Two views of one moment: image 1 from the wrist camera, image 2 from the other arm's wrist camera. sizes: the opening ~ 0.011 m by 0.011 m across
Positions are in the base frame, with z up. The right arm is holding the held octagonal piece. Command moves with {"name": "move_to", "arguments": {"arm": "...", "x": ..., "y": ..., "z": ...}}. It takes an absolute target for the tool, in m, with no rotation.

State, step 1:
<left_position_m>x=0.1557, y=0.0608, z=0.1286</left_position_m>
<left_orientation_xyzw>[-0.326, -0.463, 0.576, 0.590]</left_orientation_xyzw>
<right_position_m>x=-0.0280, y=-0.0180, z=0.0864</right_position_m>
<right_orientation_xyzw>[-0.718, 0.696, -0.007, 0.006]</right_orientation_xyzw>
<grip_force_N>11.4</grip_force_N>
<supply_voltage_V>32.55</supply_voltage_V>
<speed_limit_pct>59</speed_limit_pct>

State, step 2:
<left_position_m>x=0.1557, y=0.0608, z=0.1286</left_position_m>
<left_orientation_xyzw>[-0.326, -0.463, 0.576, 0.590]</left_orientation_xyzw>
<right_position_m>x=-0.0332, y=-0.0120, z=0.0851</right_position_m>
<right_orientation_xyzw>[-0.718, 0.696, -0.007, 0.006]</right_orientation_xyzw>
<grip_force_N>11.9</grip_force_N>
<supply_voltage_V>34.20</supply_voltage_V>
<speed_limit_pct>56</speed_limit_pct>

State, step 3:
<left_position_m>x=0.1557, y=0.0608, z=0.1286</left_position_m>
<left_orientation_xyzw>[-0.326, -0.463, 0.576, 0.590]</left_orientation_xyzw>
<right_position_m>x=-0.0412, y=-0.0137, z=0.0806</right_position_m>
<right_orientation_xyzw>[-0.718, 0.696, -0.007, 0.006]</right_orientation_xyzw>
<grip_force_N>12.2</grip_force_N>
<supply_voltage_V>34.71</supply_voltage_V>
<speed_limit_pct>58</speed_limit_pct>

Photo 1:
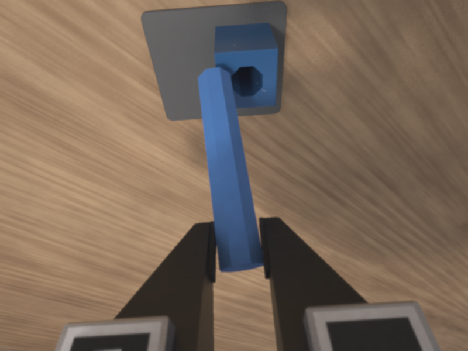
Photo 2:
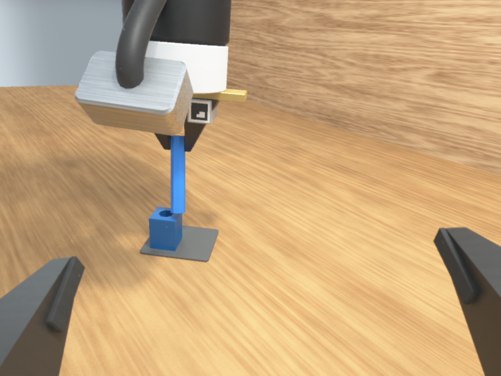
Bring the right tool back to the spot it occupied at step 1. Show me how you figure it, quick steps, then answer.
Now at x=-0.0412, y=-0.0137, z=0.0806
Move by x=0.0132, y=-0.0043, z=0.0058
x: -0.0412 + 0.0132 = -0.0280
y: -0.0137 - 0.0043 = -0.0180
z: 0.0806 + 0.0058 = 0.0864
Answer: {"name": "move_to", "arguments": {"arm": "right", "x": -0.0280, "y": -0.0180, "z": 0.0864}}
